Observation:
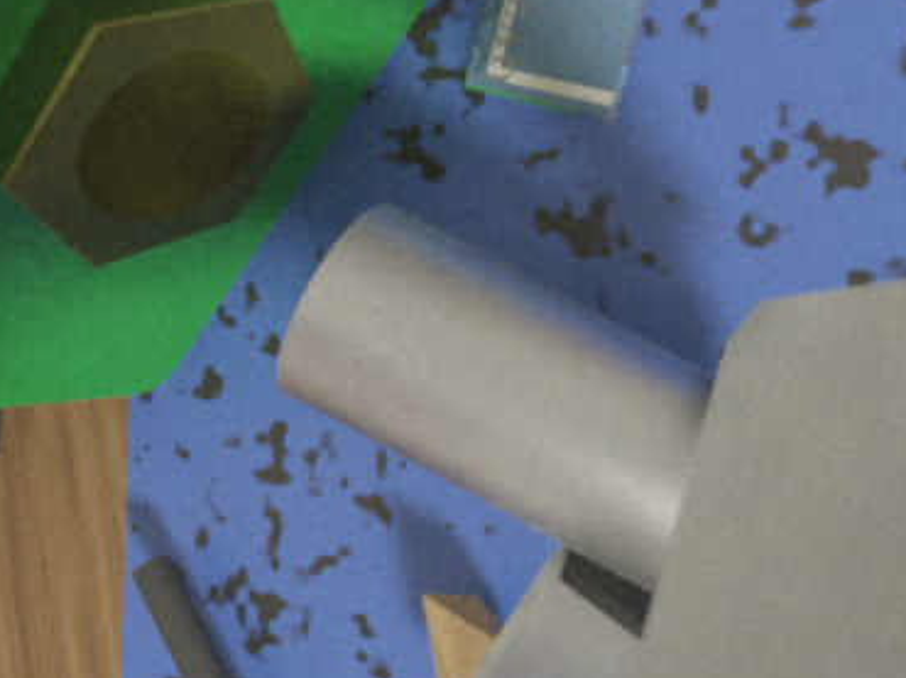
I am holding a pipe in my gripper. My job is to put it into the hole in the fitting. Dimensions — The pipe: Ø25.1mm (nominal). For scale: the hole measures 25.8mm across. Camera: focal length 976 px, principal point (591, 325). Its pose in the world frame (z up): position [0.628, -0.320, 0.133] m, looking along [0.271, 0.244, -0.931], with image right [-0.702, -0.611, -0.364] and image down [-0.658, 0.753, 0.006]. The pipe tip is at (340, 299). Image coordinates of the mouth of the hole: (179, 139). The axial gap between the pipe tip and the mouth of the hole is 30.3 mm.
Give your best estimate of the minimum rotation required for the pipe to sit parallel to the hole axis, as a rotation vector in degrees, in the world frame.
[0, 16, -12]
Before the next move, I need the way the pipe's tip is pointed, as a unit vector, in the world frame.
[0.94, 0.20, 0.28]
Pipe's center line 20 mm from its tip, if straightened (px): (454, 416)
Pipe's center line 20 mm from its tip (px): (490, 379)
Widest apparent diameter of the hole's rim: 212 px
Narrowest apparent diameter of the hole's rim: 141 px
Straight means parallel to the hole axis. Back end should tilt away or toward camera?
toward
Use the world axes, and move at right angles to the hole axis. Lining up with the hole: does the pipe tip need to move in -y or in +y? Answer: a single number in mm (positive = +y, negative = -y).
0
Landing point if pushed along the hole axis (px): (186, 141)
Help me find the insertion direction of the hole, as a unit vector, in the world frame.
[1.00, 0.00, 0.00]
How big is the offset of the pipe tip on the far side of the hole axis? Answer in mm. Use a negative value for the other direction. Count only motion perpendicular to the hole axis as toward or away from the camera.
1
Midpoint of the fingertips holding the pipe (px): (690, 466)
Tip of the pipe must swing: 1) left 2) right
2
